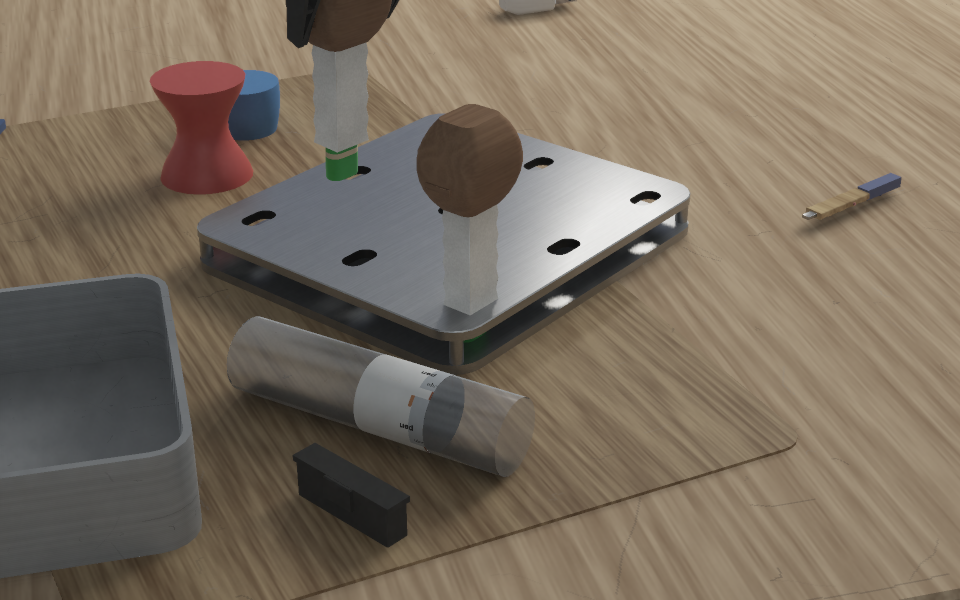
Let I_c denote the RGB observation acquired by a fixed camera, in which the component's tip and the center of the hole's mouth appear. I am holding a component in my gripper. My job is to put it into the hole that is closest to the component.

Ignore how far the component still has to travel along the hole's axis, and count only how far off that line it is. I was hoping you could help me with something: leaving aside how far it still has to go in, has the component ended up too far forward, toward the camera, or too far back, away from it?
back
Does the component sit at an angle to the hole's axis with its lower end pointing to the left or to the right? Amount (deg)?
1.7° left
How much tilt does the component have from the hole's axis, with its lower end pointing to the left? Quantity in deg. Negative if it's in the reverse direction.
+1.7
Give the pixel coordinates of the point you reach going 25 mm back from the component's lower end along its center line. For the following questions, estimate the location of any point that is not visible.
[340, 110]
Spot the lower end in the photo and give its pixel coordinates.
[342, 174]
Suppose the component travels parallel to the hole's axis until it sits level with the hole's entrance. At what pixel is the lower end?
[345, 250]
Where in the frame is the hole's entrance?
[359, 257]
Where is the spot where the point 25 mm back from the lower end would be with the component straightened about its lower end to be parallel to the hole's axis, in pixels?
[338, 109]
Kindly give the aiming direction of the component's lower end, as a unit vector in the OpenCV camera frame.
[-0.03, 0.86, 0.50]
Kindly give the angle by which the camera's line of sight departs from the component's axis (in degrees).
64.4
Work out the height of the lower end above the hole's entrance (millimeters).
30.8
